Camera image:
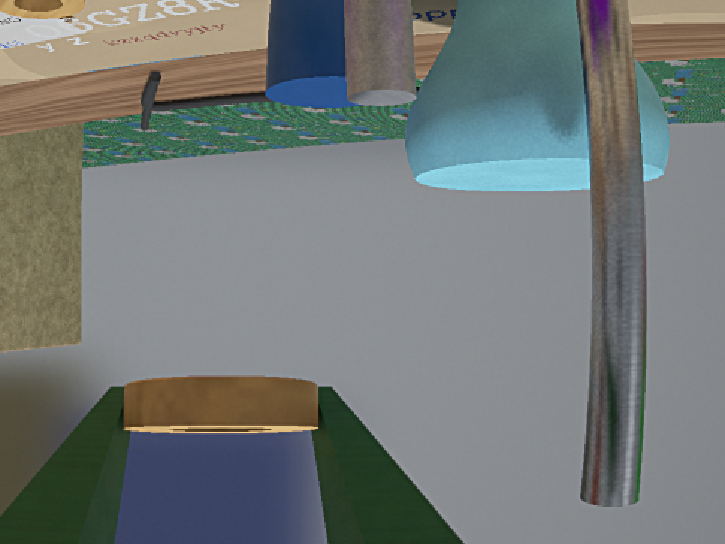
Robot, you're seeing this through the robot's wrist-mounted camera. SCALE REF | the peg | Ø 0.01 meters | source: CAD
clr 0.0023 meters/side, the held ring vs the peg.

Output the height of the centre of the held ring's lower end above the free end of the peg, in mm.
41.3

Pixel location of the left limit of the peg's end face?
[347, 98]

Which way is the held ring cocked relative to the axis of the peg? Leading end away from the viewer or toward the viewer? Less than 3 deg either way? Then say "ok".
away

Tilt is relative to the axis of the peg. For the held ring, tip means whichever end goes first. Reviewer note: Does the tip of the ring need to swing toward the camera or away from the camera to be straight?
The tip needs to swing 13.8° toward the camera.

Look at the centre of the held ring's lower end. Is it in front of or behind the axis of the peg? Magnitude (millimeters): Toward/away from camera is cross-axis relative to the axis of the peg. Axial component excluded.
1.7 mm behind

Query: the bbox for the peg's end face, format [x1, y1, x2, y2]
[347, 89, 416, 105]

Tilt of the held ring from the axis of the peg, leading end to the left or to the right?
left

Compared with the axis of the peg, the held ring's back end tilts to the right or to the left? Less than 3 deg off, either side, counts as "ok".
ok

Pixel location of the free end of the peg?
[381, 98]

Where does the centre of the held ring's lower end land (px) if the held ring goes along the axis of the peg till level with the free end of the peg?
[220, 102]

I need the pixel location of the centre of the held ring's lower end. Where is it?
[220, 386]

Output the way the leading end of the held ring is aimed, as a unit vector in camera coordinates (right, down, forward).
[0.00, -0.96, 0.27]

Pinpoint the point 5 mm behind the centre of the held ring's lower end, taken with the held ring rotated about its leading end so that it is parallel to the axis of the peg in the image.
[220, 419]

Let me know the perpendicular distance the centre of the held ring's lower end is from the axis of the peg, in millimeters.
23.4
